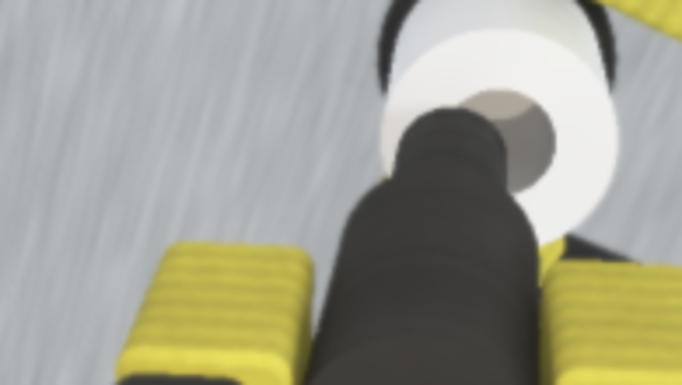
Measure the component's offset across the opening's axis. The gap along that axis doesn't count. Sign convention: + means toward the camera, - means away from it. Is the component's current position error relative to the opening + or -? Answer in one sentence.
The error is -.
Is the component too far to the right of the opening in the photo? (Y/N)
N
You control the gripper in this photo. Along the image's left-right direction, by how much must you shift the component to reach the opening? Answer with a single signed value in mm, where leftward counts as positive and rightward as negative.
-3.4 mm
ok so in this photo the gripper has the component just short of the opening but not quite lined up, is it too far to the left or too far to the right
too far to the left
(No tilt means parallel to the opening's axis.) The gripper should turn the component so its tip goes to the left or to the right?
So the tip goes to the left.
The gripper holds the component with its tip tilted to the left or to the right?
The tip is tilted to the right.
